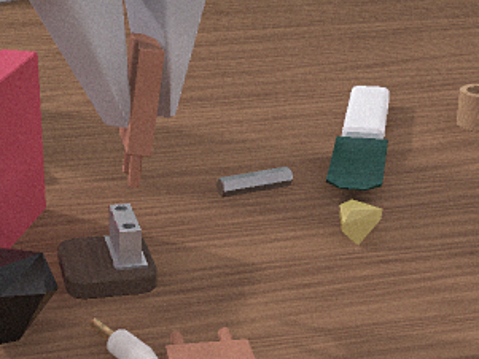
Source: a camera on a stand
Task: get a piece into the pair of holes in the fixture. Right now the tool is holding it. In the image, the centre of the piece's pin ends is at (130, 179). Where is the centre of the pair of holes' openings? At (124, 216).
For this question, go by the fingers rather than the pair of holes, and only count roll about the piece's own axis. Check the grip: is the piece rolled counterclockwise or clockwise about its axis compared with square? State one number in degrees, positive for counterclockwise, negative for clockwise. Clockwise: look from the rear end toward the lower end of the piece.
-28

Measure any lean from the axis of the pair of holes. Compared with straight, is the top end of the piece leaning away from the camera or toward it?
Away

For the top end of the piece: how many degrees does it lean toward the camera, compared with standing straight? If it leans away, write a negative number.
-5°

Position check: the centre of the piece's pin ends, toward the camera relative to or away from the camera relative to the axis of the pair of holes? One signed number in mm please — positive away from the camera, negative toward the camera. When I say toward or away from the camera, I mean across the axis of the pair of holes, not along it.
-12.7

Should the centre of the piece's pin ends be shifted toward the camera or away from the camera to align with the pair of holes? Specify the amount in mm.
Away, 12.7 mm

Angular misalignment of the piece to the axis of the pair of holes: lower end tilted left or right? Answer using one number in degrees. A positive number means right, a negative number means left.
-8

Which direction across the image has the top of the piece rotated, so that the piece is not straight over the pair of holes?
Right

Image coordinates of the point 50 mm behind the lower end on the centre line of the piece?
(145, 54)

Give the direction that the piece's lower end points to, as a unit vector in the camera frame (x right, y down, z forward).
[-0.13, 0.92, 0.36]

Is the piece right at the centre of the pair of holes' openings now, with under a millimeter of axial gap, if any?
No

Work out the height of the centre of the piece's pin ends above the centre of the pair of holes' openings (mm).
21.6 mm

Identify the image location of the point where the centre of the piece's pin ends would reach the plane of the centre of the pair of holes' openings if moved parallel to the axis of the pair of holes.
(131, 229)

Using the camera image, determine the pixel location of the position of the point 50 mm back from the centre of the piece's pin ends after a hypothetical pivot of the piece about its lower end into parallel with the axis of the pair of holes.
(127, 56)

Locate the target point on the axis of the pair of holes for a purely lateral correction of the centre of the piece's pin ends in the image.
(123, 167)
